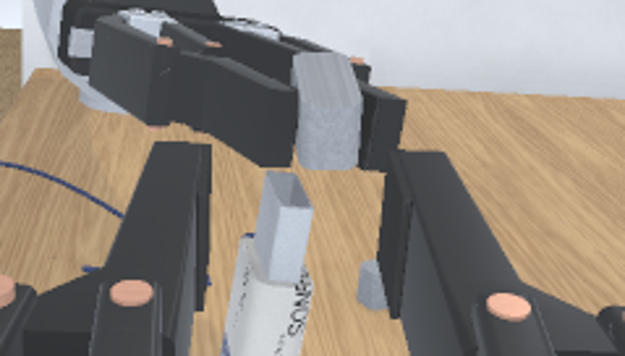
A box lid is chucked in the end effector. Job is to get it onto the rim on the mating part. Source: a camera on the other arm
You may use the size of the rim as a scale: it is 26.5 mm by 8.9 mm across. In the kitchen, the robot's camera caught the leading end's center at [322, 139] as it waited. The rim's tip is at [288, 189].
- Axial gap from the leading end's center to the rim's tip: 13 mm
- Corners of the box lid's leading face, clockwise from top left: [289, 111], [342, 110], [360, 170], [299, 171]
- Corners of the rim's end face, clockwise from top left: [265, 169], [296, 173], [315, 210], [280, 206]
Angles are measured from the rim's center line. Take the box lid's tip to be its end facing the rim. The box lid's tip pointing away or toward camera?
away
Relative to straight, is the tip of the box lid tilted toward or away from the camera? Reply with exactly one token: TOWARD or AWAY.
AWAY
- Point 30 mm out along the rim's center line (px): [309, 80]
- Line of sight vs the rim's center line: 70 deg
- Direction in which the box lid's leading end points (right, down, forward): [0.00, 0.87, 0.49]
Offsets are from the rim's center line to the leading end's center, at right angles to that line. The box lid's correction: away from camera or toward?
Toward the camera.
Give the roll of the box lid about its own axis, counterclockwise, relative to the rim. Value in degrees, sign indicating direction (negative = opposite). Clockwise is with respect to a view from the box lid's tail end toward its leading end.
-4
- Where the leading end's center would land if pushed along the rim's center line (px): [313, 185]
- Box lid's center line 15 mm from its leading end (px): [325, 88]
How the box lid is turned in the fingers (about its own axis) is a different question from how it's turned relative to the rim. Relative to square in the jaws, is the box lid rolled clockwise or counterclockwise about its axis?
Clockwise
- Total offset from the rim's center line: 9 mm
